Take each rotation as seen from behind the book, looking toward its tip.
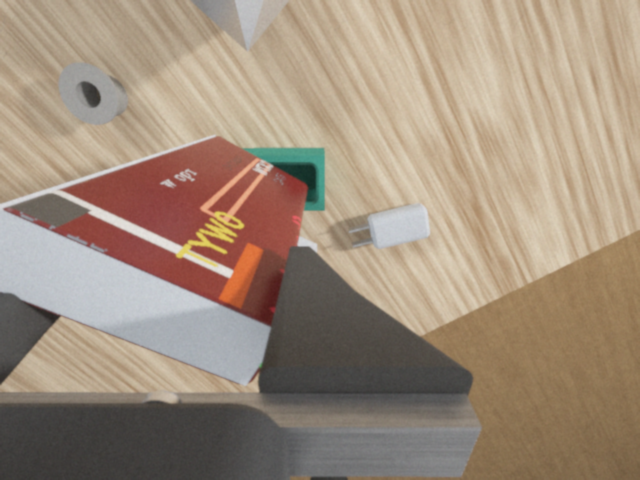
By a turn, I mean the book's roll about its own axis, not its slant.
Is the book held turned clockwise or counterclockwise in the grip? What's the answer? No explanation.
clockwise

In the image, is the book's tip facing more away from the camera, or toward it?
away
